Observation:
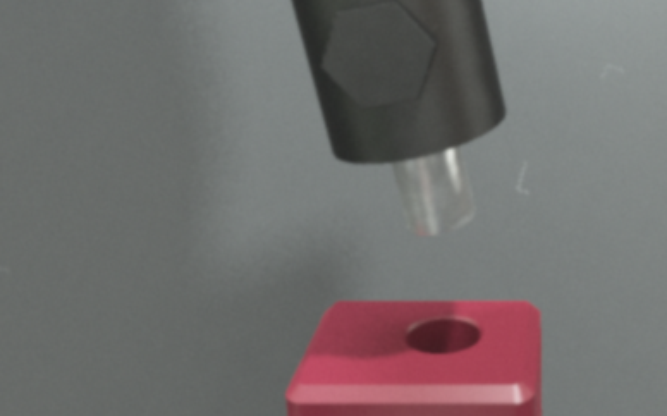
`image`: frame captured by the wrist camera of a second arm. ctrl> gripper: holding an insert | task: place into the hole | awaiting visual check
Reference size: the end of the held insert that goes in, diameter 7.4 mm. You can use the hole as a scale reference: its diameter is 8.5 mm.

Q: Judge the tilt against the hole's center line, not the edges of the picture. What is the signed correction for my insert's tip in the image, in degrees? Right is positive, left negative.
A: -11°
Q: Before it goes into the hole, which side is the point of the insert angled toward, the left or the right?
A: It's angled toward the right.
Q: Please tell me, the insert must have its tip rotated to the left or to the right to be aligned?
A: To the left.
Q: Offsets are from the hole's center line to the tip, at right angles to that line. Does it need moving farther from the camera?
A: Yes.
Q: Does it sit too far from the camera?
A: No.
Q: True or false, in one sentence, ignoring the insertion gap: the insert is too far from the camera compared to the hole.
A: False, it is not too far from the camera.
